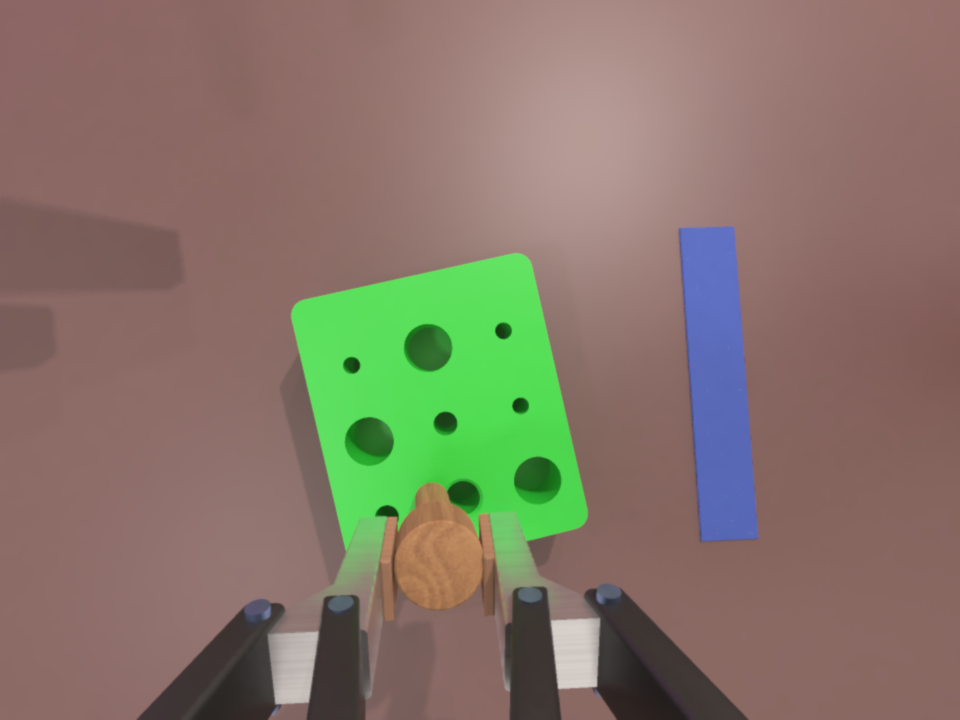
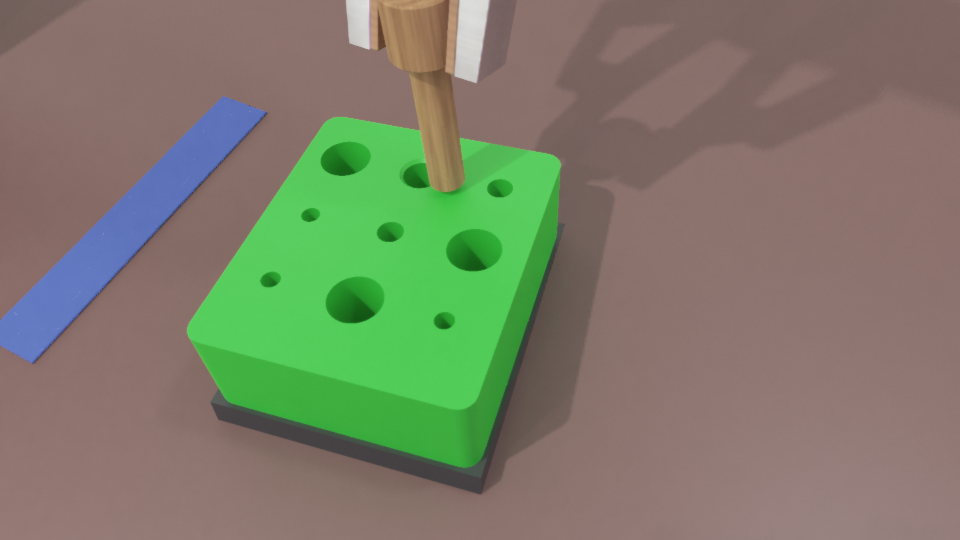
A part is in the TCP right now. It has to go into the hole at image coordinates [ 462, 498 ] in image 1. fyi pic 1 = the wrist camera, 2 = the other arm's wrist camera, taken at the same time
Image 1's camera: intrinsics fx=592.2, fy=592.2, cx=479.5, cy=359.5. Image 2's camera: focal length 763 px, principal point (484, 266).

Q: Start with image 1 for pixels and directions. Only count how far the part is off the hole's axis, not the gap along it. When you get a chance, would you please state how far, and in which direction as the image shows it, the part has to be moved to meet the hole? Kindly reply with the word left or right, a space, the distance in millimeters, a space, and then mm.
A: right 10 mm

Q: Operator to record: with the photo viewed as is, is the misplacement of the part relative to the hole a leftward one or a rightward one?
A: Leftward
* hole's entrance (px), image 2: (421, 173)

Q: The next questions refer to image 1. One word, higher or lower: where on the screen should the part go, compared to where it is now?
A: lower
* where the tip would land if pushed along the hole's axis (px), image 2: (447, 185)
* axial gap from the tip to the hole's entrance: 2 mm
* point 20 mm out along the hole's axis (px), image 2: (414, 122)
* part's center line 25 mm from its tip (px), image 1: (434, 519)
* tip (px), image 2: (447, 179)
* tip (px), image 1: (431, 499)
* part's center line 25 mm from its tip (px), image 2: (436, 112)
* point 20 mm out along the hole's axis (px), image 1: (464, 514)

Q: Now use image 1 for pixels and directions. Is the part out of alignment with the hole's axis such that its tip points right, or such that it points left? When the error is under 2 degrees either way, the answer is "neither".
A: left

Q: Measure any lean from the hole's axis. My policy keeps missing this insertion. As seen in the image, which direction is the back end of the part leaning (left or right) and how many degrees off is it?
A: Right, 3 degrees
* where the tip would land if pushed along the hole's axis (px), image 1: (431, 497)
